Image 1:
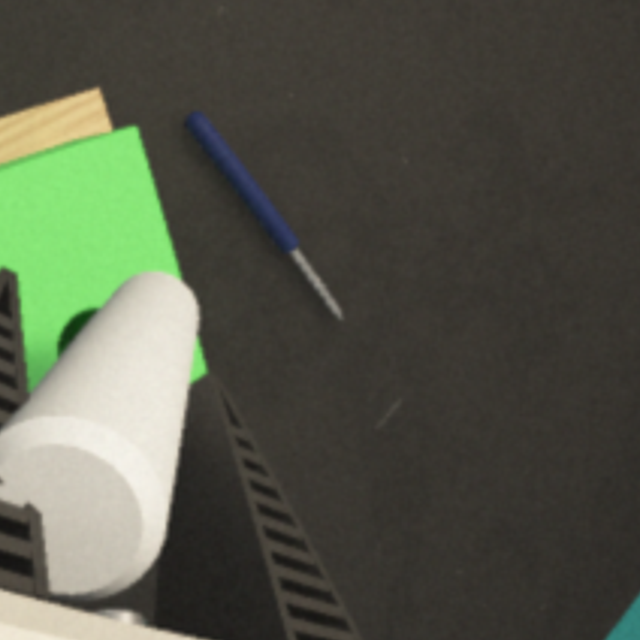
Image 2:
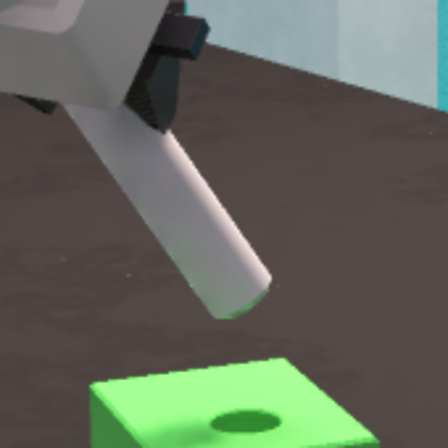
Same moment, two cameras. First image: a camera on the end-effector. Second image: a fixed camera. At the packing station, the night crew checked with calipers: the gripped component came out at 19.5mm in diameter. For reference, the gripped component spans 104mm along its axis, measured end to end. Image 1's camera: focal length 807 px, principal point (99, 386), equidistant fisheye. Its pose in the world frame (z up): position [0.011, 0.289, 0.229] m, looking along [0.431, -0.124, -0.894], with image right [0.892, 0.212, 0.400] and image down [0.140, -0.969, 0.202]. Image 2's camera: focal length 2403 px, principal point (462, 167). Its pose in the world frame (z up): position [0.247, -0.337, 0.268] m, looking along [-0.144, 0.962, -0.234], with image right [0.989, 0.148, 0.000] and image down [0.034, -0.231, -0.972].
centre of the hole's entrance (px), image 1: (94, 347)
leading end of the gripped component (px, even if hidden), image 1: (153, 314)
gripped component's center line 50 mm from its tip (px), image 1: (126, 374)
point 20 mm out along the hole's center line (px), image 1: (129, 361)
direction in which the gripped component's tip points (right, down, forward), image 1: [0.15, -0.27, 0.95]
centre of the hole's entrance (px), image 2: (245, 420)
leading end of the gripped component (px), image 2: (245, 301)
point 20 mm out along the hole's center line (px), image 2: (243, 351)
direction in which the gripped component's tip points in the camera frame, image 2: [0.52, 0.80, 0.29]
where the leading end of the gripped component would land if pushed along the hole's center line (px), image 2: (247, 406)
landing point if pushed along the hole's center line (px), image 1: (97, 299)
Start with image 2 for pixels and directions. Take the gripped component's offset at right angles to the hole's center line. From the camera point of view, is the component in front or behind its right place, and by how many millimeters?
Behind, 12.0 mm
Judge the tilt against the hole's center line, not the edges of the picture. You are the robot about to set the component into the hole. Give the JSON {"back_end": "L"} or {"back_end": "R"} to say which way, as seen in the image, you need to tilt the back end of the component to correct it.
{"back_end": "R"}
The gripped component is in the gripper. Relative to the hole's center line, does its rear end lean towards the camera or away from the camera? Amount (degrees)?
towards, 3°
